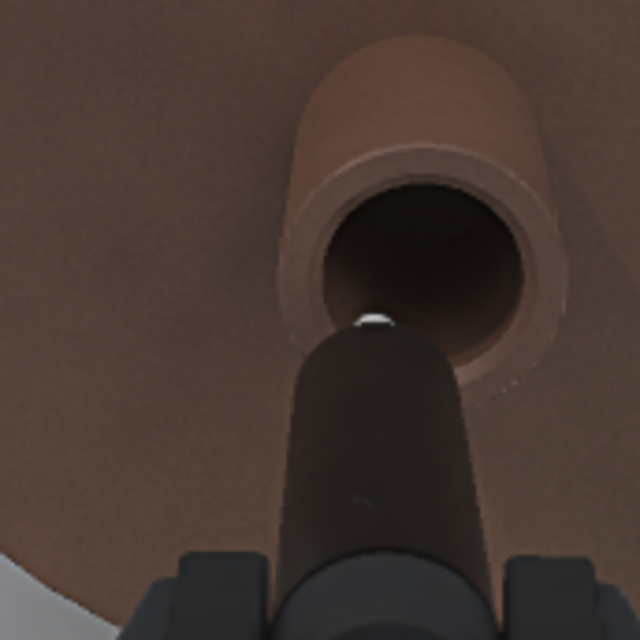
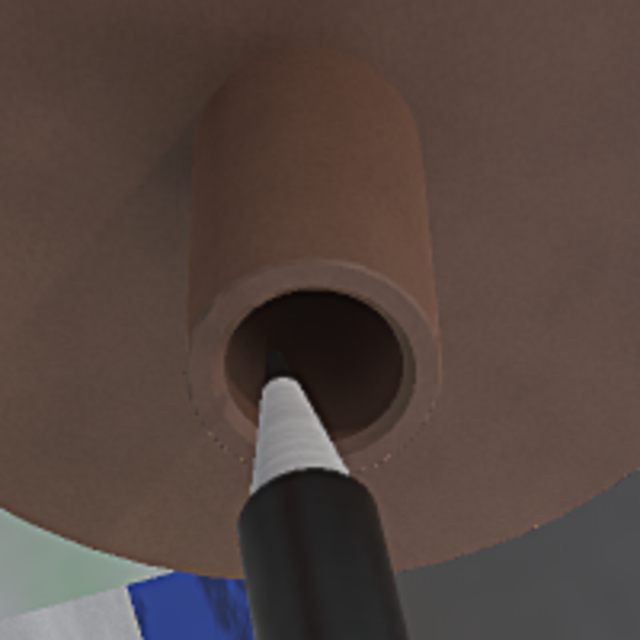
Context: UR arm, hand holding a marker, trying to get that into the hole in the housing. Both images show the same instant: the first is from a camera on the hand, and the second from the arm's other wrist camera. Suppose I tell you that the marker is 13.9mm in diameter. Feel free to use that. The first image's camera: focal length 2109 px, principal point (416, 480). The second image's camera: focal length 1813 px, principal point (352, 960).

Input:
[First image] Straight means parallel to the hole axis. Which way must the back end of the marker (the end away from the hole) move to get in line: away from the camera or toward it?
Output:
Away from the camera
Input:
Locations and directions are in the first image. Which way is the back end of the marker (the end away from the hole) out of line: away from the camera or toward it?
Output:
Toward it
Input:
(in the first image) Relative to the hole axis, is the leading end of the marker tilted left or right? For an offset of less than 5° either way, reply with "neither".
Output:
neither
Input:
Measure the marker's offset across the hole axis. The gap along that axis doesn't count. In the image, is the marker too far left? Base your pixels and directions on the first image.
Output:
Yes
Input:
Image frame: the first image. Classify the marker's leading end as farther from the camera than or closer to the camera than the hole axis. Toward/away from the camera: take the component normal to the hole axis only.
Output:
Farther
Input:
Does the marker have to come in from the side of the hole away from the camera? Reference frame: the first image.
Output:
Yes
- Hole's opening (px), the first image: (422, 285)
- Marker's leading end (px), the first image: (373, 316)
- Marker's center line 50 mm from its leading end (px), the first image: (379, 485)
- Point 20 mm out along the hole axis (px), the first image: (425, 363)
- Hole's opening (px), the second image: (314, 376)
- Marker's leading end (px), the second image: (274, 355)
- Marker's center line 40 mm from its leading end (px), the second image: (324, 604)
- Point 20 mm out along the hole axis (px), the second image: (317, 496)
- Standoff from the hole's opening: 1.1 mm
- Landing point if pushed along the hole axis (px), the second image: (273, 349)
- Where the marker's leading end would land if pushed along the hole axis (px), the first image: (373, 312)
